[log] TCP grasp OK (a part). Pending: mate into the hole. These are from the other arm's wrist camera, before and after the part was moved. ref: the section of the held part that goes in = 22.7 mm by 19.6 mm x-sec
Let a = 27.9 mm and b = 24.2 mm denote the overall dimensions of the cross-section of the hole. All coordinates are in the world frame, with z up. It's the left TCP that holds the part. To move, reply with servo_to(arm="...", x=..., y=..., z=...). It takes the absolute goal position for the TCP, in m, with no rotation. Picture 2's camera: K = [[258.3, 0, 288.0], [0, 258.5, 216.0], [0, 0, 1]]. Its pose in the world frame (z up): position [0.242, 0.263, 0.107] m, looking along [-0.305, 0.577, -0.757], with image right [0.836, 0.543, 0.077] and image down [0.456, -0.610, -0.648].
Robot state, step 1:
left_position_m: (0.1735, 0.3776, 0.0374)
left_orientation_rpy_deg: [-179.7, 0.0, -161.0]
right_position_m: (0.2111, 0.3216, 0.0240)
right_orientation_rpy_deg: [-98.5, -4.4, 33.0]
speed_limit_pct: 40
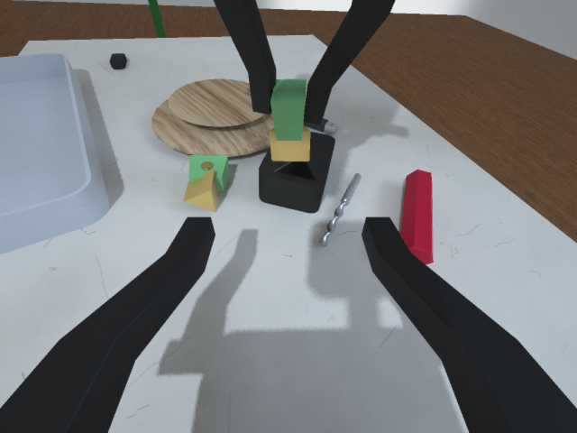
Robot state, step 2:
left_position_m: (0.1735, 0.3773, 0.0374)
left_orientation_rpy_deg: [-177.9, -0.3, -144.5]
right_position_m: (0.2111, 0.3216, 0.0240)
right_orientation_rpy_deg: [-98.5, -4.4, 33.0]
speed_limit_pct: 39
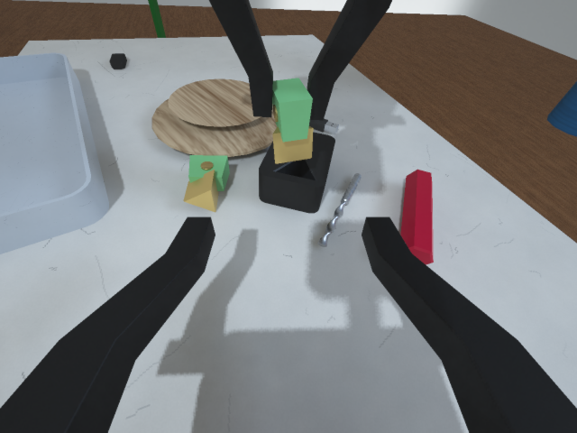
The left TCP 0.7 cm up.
servo_to(arm="left", x=0.1735, y=0.3773, z=0.0444)
